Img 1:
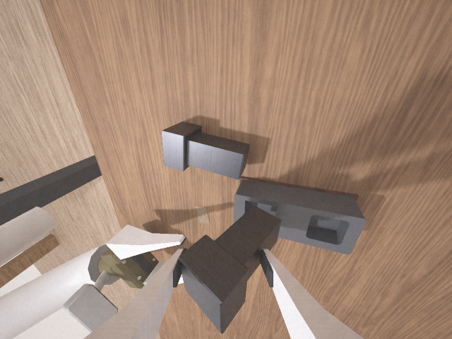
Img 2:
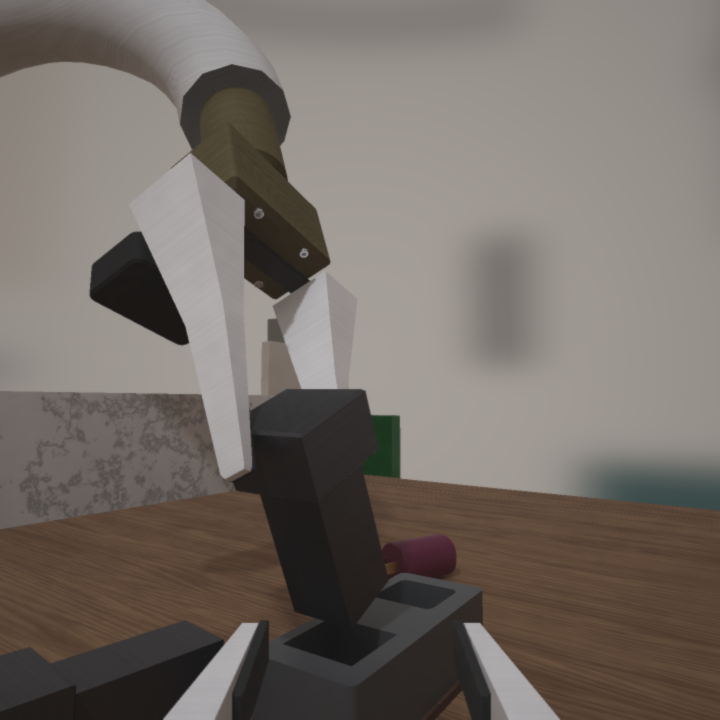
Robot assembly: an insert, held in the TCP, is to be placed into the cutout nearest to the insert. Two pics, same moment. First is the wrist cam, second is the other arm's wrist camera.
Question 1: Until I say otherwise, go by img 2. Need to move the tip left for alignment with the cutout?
Yes
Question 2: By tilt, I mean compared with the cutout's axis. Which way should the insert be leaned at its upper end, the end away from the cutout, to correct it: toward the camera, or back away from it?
Back away from it
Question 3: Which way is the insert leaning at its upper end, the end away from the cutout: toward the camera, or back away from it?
Toward the camera
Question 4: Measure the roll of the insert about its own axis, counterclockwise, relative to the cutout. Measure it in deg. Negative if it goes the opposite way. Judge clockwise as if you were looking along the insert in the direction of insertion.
-1
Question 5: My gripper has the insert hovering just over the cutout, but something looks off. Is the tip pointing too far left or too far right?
Too far right.
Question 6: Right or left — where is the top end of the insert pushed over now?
It is pushed over to the left.
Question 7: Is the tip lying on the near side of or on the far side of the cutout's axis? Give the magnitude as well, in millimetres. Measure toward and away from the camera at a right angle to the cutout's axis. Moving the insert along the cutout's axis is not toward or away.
Far side, 8.6 mm
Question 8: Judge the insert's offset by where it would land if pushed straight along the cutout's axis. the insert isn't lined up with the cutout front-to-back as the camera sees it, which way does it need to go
forward, toward the camera
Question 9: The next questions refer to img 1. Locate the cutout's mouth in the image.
(259, 215)
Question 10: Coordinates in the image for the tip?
(266, 222)
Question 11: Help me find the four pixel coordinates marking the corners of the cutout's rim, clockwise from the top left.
(245, 200), (277, 206), (273, 230), (244, 223)
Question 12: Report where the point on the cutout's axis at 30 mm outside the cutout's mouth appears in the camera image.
(254, 238)
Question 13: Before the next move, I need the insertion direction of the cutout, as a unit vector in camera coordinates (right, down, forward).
[0.33, -0.44, 0.83]
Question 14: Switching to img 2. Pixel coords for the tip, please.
(343, 598)
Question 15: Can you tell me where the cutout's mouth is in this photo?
(340, 639)
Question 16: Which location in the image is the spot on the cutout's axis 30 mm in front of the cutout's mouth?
(341, 557)
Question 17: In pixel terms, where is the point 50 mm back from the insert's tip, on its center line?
(313, 487)
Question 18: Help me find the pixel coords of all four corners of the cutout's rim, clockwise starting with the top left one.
(282, 643), (332, 616), (397, 634), (351, 666)
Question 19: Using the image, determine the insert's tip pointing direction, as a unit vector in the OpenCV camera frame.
[0.21, 0.94, 0.26]
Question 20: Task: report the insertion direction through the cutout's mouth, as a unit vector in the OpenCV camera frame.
[0.00, 1.00, -0.08]
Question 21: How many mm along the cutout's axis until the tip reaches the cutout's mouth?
11.9 mm
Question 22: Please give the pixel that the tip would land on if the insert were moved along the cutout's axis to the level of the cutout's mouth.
(342, 629)
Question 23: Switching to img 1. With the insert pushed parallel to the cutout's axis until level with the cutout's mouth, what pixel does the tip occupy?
(267, 213)
